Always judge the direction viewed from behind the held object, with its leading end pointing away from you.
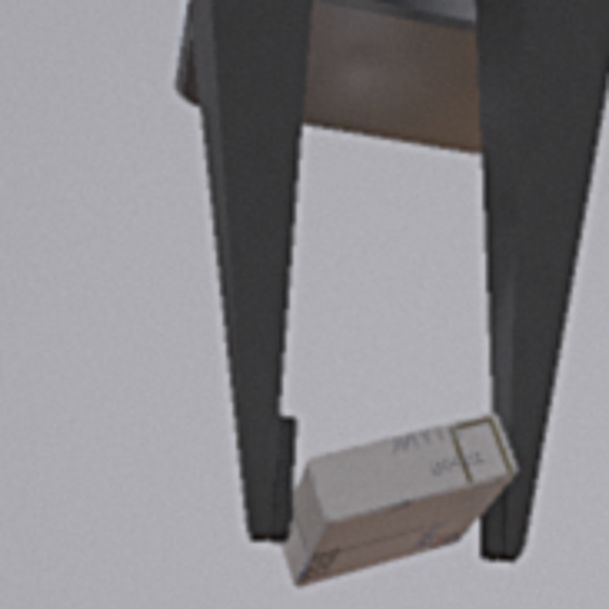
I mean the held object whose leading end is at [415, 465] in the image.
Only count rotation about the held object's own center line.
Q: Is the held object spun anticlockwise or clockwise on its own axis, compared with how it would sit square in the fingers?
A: Clockwise
